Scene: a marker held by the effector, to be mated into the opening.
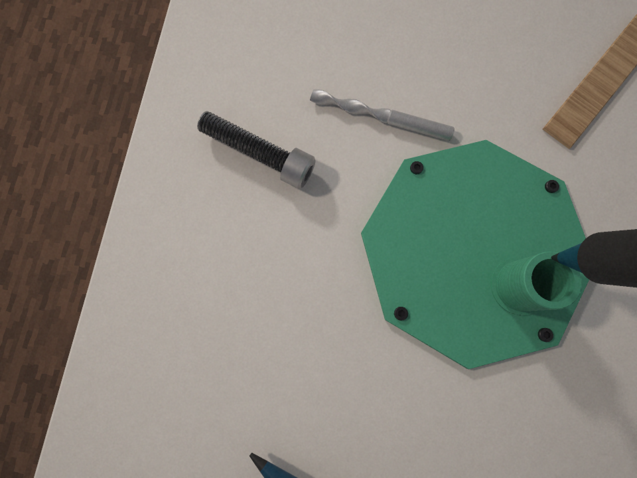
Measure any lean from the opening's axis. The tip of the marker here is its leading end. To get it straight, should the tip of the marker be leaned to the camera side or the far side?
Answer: Lean it 2.2° to the camera side.

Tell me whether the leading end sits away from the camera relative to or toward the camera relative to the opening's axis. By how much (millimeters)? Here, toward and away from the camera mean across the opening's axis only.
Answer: toward, 0.4 mm

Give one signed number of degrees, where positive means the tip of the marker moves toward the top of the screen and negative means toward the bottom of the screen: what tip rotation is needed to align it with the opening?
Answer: -8.4

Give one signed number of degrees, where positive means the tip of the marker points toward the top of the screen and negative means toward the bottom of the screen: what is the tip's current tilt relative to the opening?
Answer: 8.4

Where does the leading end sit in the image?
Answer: (553, 257)

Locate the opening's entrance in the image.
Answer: (553, 280)

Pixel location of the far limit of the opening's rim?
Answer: (573, 275)

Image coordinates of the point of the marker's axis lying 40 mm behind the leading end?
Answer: (619, 258)

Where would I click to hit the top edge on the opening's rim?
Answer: (546, 259)

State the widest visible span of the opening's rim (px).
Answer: 45 px

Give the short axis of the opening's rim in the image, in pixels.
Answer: 41 px

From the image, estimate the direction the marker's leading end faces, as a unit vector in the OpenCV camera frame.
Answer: [0.01, 0.04, 1.00]

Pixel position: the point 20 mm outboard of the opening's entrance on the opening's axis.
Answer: (581, 275)

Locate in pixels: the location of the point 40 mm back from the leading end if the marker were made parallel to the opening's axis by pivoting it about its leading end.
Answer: (618, 239)

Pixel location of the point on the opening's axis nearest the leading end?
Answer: (561, 278)

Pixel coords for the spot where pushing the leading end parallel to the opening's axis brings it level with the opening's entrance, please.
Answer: (545, 259)

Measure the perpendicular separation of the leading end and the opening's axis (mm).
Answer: 9.1 mm
